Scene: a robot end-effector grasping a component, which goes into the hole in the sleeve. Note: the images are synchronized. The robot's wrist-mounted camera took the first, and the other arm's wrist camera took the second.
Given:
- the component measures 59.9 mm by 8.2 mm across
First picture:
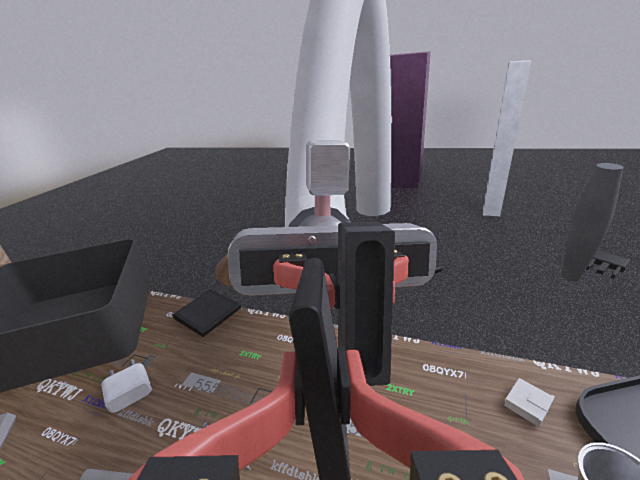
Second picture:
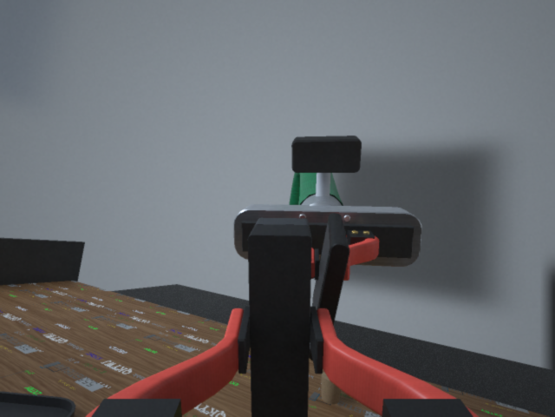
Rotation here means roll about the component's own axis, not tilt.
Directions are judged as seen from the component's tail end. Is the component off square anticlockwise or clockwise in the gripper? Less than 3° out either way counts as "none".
Anticlockwise
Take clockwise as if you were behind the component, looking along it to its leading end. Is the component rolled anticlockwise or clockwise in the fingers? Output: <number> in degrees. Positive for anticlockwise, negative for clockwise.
+9
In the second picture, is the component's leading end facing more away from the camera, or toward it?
Toward
